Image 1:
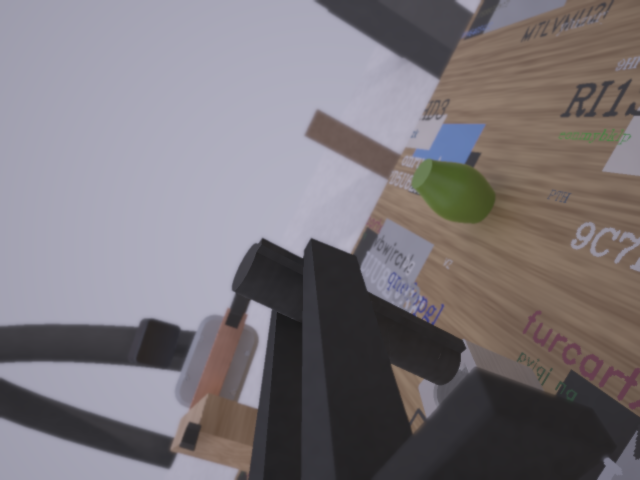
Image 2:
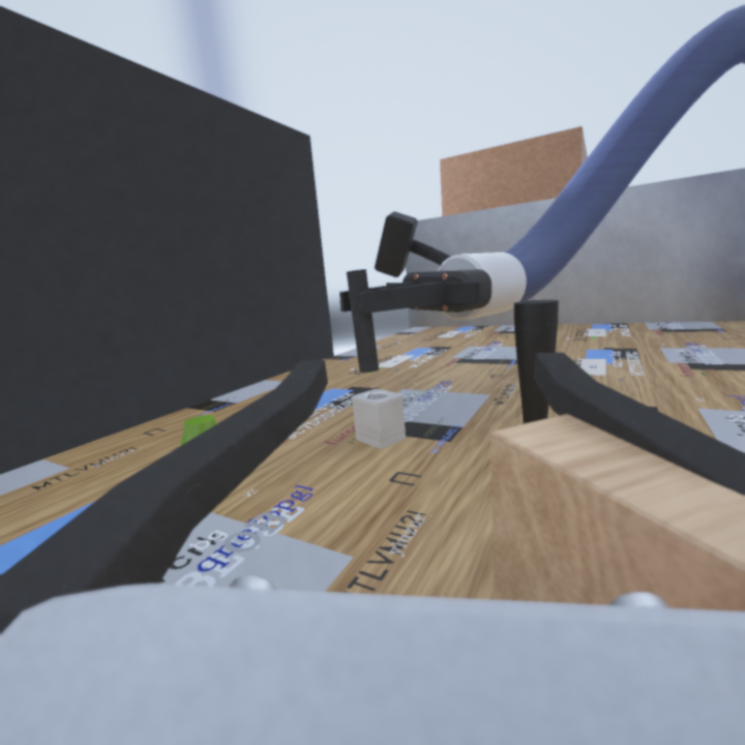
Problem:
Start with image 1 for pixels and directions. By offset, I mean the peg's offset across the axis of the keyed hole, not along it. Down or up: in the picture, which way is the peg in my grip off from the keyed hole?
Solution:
up
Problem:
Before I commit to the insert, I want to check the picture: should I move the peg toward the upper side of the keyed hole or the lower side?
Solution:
Move it toward the lower side in the picture.
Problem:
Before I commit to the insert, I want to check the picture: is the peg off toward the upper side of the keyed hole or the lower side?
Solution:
It's off toward the upper side in the picture.
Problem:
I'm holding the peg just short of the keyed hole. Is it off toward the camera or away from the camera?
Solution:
It's off toward the camera.
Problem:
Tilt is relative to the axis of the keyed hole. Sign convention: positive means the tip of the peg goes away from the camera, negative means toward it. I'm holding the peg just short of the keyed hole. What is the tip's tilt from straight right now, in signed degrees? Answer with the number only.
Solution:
2.5
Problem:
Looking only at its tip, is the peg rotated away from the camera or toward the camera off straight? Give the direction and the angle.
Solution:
Away from the camera, 2.5°
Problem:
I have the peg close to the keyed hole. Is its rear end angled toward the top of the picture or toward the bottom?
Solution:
Top
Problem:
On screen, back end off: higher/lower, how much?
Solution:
Higher, 3.0°
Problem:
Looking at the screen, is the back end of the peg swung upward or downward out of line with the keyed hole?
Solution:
upward
